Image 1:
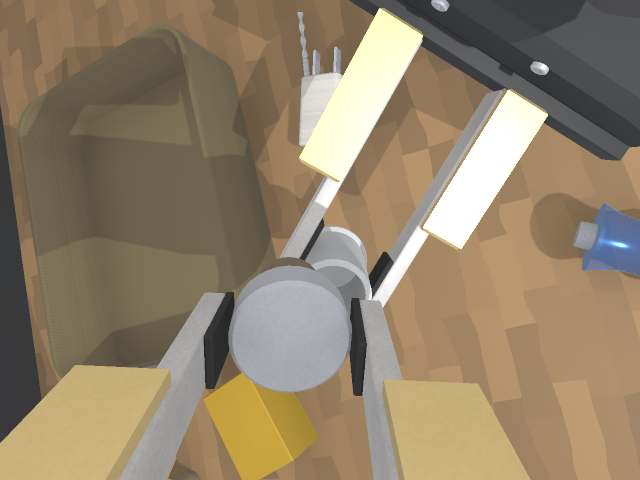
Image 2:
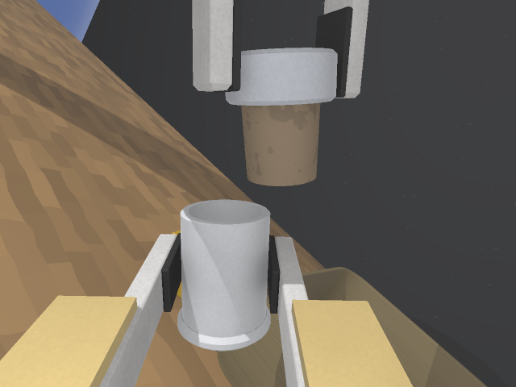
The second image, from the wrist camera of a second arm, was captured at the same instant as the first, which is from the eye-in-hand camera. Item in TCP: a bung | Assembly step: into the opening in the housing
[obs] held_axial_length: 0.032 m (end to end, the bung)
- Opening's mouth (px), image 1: (333, 296)
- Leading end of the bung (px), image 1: (288, 287)
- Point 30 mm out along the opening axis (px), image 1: (334, 344)
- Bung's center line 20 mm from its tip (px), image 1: (290, 317)
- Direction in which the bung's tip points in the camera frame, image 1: [-0.09, -0.27, 0.96]
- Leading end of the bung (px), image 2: (281, 176)
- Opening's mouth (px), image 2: (225, 210)
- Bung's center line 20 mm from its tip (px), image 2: (280, 102)
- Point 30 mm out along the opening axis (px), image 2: (227, 102)
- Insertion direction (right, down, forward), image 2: [-0.03, 0.97, 0.24]
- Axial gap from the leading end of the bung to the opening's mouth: 10.5 mm
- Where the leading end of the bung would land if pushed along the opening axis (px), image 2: (279, 211)
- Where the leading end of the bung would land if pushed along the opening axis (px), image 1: (291, 274)
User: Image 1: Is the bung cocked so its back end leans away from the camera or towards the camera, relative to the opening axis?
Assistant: Towards
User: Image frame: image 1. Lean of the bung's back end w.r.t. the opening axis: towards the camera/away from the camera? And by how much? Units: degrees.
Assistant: 2° towards
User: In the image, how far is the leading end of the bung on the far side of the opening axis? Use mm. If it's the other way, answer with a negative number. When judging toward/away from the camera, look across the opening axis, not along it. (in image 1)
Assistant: -6.6
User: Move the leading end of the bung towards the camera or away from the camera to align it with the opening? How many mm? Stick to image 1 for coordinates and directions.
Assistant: 6.6 mm away
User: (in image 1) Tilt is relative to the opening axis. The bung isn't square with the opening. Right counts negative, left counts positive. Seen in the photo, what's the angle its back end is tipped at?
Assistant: -6°
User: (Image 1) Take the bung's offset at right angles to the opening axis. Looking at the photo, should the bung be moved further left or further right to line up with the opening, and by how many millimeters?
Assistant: Further right, 14.0 mm
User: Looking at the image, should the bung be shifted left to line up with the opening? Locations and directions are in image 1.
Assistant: No
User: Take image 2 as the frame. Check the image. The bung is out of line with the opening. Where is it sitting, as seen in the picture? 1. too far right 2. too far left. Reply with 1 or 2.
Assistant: 1
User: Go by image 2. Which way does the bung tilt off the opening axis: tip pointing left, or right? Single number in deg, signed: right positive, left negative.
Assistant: 4
